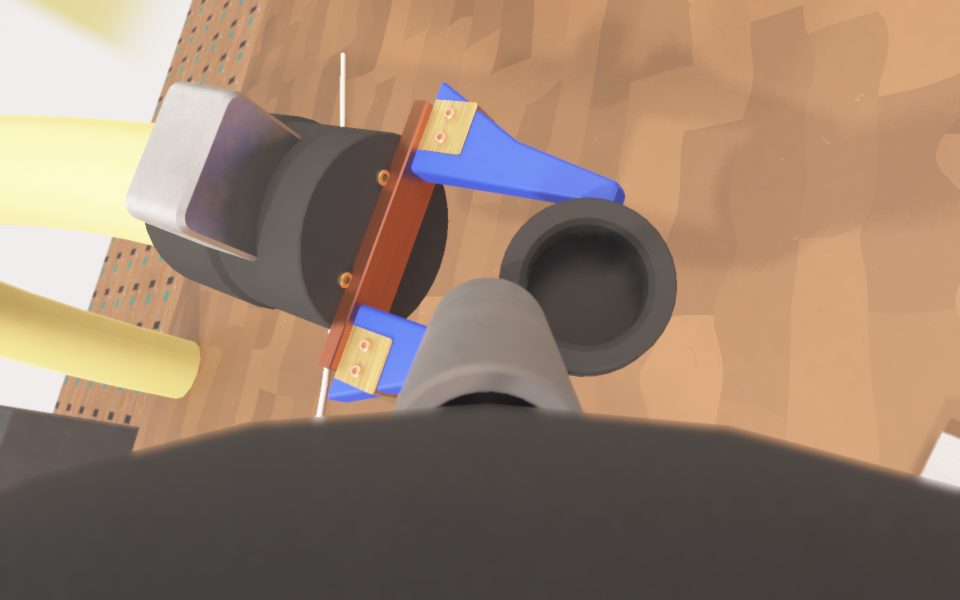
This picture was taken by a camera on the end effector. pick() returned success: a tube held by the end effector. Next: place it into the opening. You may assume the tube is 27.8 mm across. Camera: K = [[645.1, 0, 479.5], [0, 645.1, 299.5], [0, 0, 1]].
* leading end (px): [488, 336]
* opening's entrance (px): [586, 284]
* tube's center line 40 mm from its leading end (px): [487, 393]

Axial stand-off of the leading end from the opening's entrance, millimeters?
Unclear when looking along the axis: probably 0 to 15 mm. A look from the side would settle it.
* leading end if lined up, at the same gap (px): [587, 281]
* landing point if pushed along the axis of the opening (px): [490, 337]

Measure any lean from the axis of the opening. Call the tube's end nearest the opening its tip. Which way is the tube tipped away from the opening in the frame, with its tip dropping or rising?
rising

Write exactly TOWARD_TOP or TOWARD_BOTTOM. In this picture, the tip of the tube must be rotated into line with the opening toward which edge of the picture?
TOWARD_BOTTOM

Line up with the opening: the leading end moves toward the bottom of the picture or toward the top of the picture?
up

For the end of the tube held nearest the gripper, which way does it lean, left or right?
right
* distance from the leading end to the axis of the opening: 26.1 mm
